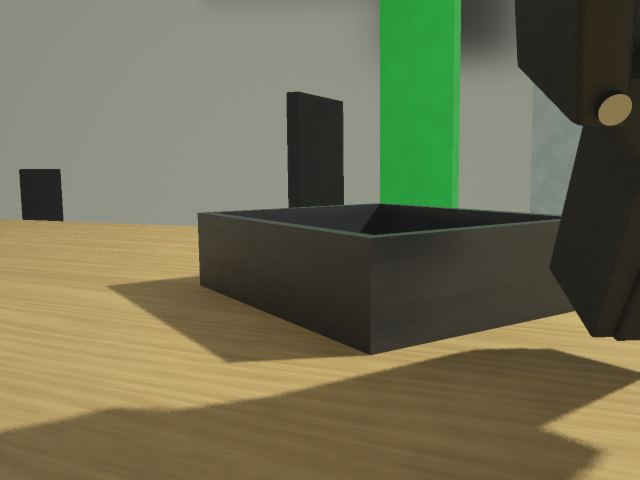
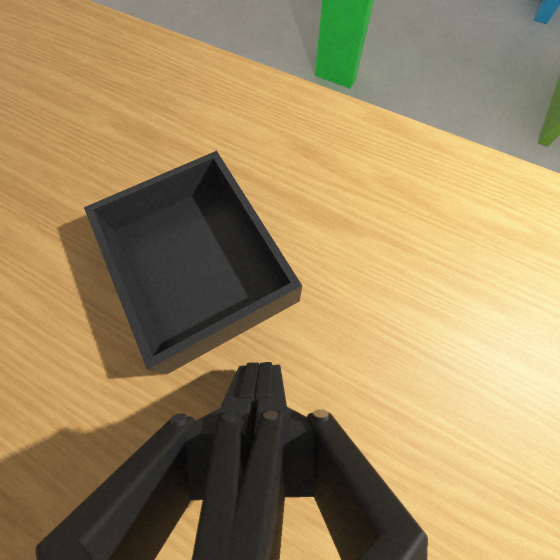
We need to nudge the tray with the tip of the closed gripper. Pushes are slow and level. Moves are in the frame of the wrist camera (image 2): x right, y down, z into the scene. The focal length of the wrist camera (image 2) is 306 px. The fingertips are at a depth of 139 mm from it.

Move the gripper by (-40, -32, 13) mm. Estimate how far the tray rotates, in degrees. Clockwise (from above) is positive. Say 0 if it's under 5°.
19
